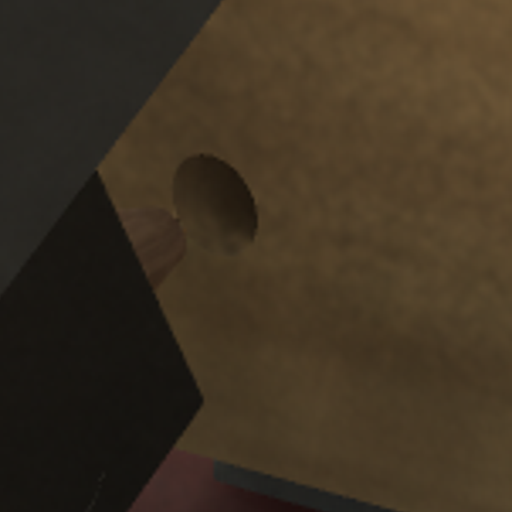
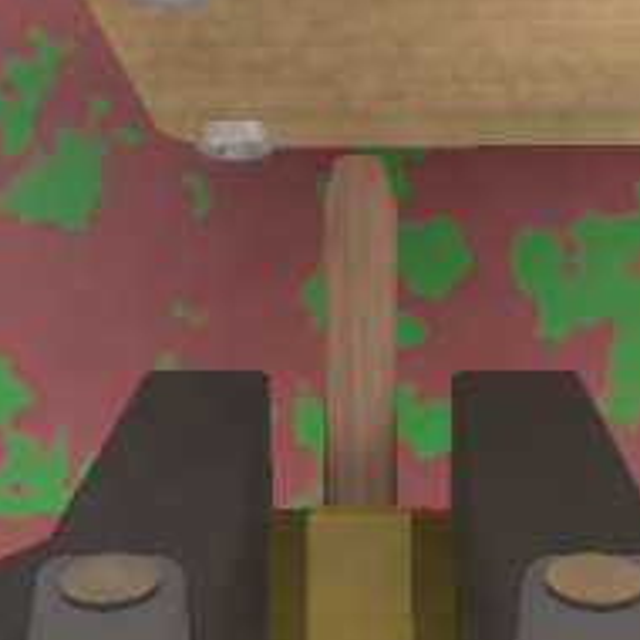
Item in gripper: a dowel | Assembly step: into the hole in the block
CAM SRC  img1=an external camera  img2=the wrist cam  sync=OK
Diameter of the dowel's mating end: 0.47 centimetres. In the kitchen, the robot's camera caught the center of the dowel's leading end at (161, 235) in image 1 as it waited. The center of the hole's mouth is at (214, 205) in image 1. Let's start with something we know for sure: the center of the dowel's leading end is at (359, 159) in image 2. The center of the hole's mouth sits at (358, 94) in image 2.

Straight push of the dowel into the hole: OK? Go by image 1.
Yes. It's lined up and straight, so guide it straight in.
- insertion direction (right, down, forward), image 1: [0.51, -0.40, 0.76]
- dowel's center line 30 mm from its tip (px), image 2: (361, 620)
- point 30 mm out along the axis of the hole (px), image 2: (359, 550)
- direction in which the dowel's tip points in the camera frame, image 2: [0.00, -0.99, 0.13]
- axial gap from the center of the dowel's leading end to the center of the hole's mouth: 4.4 mm
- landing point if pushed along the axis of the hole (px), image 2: (359, 94)
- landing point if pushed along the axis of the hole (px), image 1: (215, 207)
